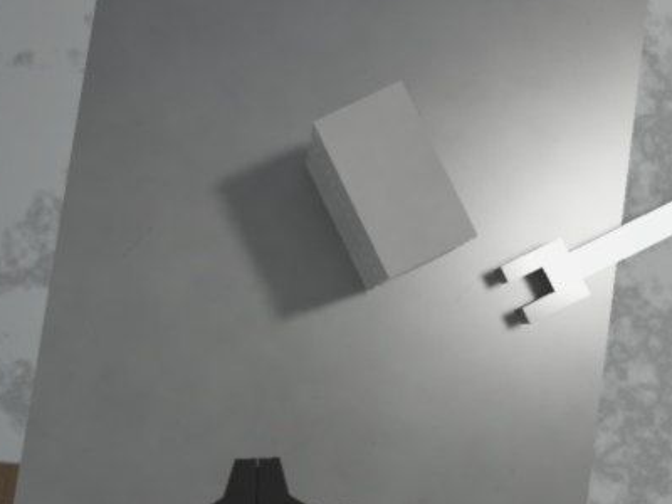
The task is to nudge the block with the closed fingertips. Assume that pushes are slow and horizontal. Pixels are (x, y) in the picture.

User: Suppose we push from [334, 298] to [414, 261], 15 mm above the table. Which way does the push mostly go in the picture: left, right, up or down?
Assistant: right

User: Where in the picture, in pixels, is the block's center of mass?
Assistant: [382, 196]

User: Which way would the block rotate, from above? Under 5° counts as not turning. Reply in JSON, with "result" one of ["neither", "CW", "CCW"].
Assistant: {"result": "CCW"}
